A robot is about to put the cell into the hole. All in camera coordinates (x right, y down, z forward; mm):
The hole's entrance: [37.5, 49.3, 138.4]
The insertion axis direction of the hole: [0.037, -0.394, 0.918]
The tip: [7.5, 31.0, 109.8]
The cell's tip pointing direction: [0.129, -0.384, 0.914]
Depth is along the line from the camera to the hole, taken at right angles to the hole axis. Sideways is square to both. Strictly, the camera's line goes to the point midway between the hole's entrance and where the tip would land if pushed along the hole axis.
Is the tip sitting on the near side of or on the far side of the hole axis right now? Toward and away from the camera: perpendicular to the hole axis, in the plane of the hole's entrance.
near side

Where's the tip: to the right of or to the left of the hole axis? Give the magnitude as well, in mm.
22.6 mm left

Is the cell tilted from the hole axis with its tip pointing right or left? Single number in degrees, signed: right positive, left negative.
5

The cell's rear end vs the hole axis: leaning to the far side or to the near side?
near side
